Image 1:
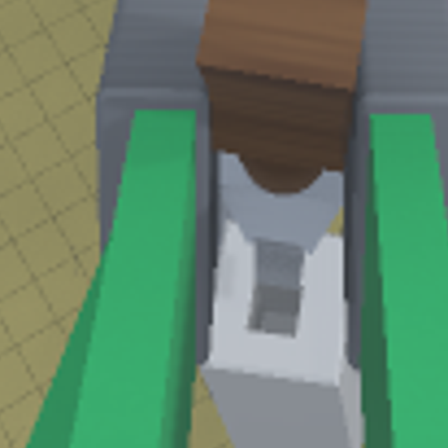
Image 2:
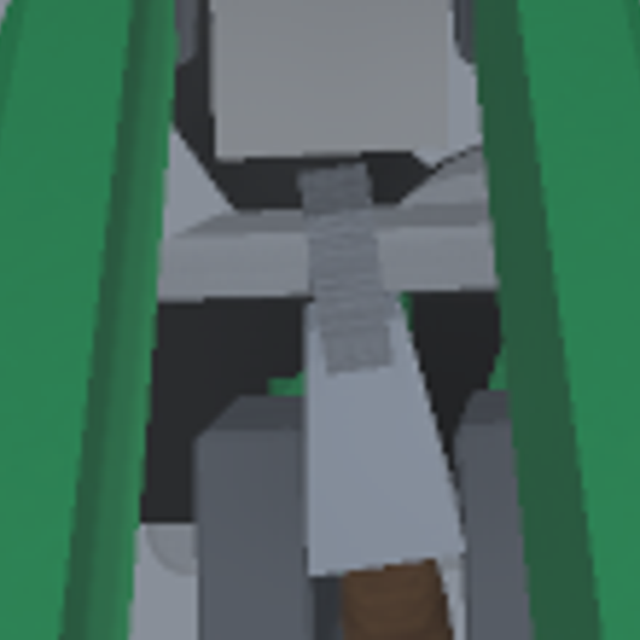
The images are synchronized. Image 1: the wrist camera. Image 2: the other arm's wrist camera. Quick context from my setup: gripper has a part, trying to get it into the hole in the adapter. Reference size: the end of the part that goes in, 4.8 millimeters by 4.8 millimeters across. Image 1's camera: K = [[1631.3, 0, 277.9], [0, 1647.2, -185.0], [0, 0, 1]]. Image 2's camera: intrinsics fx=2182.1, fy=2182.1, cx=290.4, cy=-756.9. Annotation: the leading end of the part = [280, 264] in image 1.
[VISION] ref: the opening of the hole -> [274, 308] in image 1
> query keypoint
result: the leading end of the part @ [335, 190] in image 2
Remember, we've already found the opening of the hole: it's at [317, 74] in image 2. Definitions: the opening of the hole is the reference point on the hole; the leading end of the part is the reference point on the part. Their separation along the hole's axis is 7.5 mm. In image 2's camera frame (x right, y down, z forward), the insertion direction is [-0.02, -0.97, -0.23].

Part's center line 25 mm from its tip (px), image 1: [282, 192]
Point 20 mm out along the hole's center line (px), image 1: [256, 243]
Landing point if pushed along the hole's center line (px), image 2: [333, 95]
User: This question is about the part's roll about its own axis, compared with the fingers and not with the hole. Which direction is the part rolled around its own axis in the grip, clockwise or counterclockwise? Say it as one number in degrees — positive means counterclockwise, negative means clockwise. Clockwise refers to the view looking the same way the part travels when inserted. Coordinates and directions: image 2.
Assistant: -9
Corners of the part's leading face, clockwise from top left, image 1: [262, 238], [306, 245], [299, 290], [254, 282]
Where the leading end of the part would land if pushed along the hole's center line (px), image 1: [286, 287]
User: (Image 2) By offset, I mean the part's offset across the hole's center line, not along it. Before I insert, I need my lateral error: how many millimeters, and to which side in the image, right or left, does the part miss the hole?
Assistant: 1.1 mm, right
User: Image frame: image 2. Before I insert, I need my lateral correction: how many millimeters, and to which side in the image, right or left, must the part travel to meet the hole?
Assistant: 1.1 mm, left
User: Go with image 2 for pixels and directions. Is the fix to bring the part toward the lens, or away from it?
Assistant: Away from the lens, 2.4 mm.
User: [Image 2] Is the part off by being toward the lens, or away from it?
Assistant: Toward the lens, 2.4 mm.
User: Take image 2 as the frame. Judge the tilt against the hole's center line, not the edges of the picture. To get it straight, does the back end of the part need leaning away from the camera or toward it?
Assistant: Toward the camera
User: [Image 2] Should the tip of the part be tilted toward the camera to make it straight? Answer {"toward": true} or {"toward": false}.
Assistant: {"toward": false}
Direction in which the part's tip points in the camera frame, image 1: [0.00, 0.50, 0.87]
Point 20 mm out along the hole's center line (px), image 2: [322, 319]
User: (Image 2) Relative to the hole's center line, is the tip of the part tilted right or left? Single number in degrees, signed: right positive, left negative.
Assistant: -6
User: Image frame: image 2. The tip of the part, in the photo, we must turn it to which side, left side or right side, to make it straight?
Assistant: right
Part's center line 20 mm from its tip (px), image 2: [367, 415]
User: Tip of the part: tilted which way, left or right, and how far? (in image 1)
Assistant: 4° to the left
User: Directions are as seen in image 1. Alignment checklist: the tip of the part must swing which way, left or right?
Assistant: right
